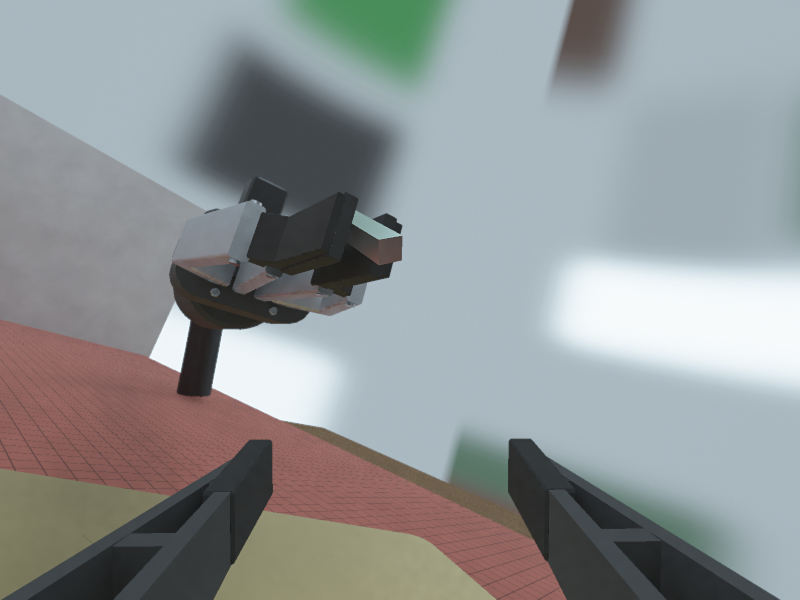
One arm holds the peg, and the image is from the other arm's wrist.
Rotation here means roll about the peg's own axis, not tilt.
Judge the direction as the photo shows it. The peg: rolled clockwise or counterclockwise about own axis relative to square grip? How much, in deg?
counterclockwise, 31°
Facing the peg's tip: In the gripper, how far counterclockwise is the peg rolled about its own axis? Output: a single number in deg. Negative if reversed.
31
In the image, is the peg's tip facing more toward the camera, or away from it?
toward
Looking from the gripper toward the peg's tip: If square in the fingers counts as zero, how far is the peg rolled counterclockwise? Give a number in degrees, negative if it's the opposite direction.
-31
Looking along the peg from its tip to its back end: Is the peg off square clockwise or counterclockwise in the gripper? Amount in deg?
counterclockwise, 31°
